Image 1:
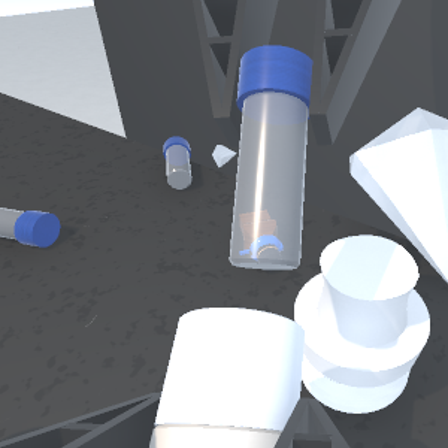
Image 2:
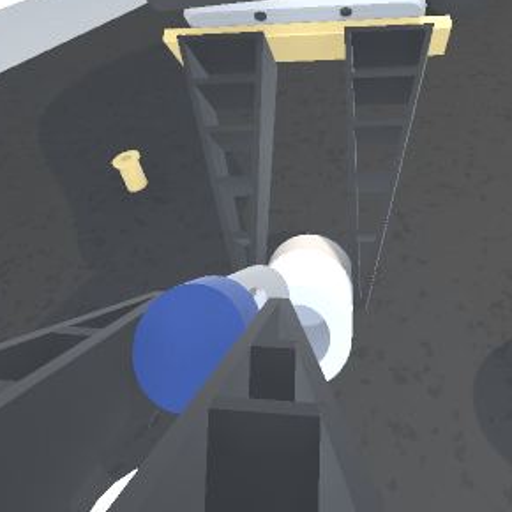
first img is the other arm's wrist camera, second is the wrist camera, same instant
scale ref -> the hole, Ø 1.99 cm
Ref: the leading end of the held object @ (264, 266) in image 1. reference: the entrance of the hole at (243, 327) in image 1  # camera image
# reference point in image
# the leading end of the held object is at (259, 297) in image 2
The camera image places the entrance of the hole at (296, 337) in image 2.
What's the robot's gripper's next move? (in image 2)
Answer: Tilt the held object's back end 7° right and 18° away from the camera, pivoting on its tip. Shift the held object 13.2 mm right and 13.5 mm away from the camera. Then push it straight in.
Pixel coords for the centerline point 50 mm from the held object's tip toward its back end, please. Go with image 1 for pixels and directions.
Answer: (278, 76)
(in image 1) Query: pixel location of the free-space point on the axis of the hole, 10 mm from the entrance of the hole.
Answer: (248, 291)
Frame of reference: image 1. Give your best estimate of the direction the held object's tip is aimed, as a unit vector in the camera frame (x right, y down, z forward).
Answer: [-0.04, 0.98, -0.22]
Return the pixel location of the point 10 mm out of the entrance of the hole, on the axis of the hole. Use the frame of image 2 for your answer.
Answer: (291, 358)
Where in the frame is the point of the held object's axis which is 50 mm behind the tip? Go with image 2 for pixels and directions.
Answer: (194, 343)
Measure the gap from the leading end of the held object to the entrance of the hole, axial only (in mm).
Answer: 9.7 mm
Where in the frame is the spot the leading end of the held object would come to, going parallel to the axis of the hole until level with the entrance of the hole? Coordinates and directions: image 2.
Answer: (266, 280)
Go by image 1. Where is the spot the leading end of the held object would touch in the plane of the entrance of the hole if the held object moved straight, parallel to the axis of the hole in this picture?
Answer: (259, 306)
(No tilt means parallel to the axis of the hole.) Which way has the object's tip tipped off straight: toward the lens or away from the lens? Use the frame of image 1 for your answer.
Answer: Away from the lens, by 18°.
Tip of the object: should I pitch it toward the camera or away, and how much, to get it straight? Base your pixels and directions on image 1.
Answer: Toward, 18°
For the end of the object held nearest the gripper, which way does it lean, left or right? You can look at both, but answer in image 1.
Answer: left
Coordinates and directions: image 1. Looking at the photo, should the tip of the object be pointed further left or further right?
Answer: It should be pointed further left.
